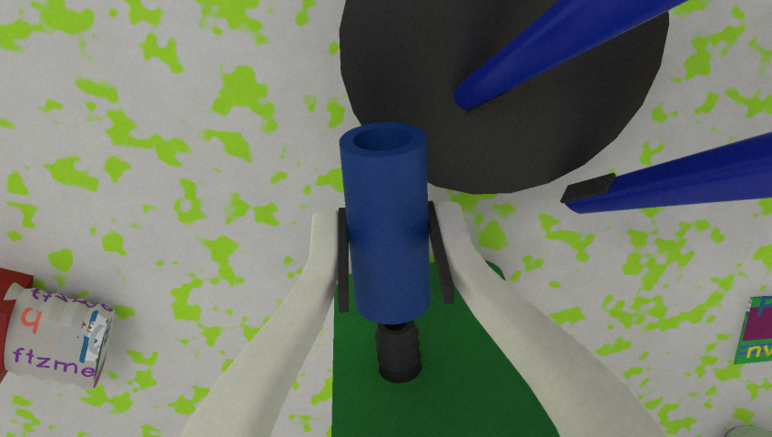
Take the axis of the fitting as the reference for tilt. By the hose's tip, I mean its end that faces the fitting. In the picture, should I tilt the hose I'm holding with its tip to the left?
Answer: No
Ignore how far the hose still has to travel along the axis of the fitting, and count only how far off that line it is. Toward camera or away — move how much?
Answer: 7 mm away from the camera.
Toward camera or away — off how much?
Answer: 7 mm toward the camera.
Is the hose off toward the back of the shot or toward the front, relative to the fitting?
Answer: Toward the front
